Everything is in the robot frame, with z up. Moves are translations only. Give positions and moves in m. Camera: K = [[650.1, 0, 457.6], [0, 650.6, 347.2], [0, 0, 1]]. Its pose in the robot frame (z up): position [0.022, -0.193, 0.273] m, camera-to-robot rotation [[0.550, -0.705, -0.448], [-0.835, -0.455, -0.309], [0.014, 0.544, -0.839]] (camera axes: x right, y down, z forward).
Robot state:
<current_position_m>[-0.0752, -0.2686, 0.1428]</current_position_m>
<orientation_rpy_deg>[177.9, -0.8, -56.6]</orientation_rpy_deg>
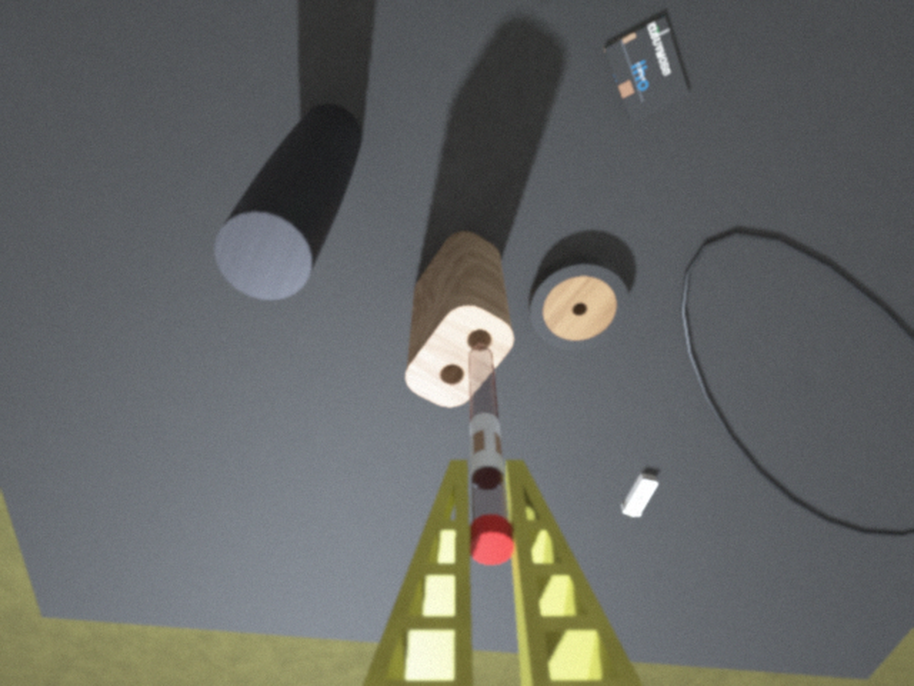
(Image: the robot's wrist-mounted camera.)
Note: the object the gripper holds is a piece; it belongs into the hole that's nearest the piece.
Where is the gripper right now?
[-0.0752, -0.2686, 0.1428]
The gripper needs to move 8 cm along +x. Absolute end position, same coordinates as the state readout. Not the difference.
[0.0048, -0.2686, 0.1428]
